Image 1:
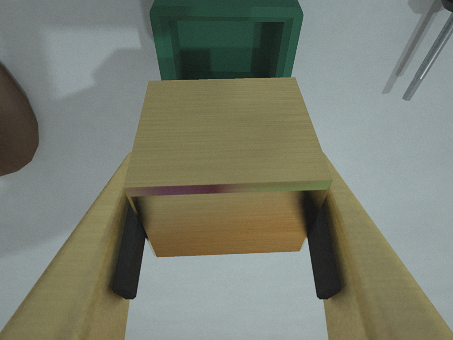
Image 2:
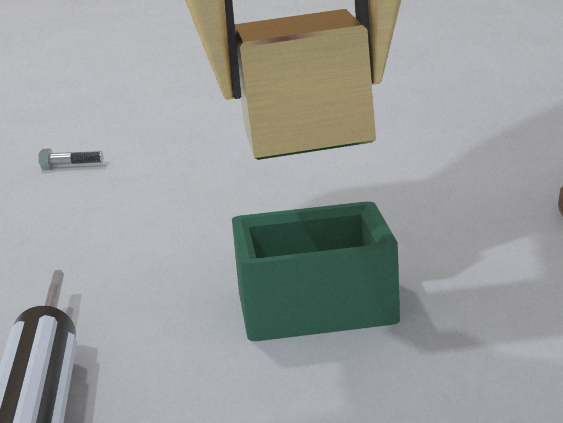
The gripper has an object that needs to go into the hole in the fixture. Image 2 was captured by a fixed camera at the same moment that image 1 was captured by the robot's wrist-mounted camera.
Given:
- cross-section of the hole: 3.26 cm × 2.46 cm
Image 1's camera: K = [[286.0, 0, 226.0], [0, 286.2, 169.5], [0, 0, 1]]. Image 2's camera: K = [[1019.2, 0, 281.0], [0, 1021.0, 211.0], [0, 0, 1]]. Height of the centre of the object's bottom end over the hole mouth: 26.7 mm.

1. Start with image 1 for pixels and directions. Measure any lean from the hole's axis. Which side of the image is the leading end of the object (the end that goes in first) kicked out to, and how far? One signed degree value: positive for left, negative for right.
2°
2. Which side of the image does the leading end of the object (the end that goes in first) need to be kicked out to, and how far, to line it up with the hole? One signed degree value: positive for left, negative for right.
-2°
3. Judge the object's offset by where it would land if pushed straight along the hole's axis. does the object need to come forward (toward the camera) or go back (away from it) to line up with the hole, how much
back, 0.9 mm
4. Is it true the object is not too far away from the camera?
Yes
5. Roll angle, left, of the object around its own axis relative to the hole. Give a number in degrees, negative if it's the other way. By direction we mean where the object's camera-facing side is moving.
1
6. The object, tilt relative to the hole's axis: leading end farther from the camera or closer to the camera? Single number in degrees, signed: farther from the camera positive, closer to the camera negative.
1
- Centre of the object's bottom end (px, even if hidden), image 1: [222, 119]
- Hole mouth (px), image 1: [226, 65]
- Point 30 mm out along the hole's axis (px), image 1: [226, 130]
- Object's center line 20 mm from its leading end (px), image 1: [226, 182]
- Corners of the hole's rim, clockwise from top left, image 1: [167, 23], [285, 25], [273, 98], [177, 97]
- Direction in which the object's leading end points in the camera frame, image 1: [-0.04, -0.76, 0.65]
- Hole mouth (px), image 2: [311, 230]
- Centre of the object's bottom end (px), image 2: [308, 138]
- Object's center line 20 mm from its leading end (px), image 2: [300, 64]
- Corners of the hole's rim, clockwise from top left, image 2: [248, 220], [361, 208], [378, 241], [256, 255]
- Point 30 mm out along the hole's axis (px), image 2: [304, 125]
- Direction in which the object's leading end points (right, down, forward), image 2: [0.11, 0.92, 0.38]
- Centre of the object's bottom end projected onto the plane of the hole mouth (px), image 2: [314, 231]
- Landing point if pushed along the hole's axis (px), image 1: [223, 62]
